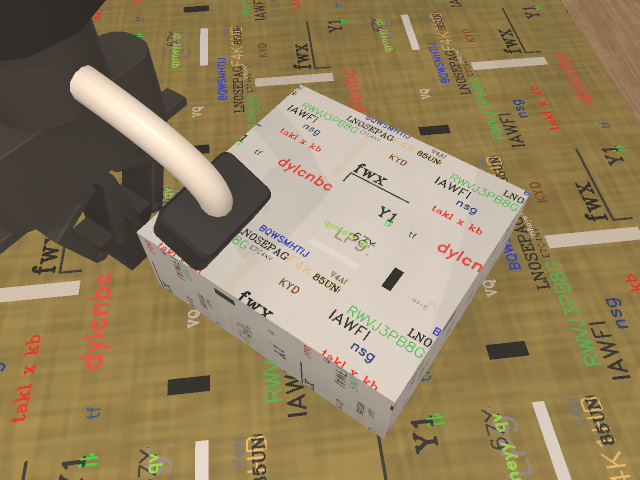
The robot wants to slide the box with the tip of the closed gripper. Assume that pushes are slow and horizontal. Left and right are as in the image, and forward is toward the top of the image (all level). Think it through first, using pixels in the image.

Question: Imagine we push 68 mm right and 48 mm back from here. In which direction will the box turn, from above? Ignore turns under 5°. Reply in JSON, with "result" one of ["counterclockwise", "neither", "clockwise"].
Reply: Center of mass: (337, 240)
Path: (130, 252) to (239, 326)
Looking along the push, its line passes 70 mm right of the center of mass.
Pushing on the right turns it counterclockwise.
Answer: {"result": "counterclockwise"}
